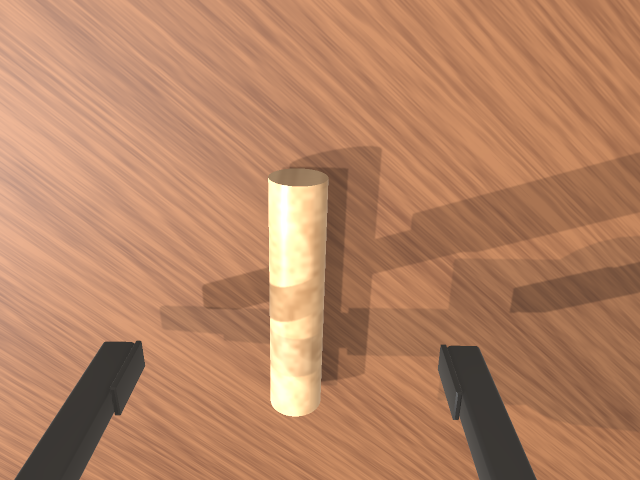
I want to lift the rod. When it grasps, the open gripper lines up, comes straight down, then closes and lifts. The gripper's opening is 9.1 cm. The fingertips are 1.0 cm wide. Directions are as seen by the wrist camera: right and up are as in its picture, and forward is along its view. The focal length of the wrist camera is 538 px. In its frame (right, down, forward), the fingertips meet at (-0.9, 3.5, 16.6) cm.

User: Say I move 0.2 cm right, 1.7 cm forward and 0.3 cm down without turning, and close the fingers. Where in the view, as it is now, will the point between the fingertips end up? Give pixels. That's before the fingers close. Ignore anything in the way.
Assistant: (299, 352)

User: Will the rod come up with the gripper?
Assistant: Yes.

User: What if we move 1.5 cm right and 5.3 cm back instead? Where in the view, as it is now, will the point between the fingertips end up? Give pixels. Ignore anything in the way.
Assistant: (350, 410)
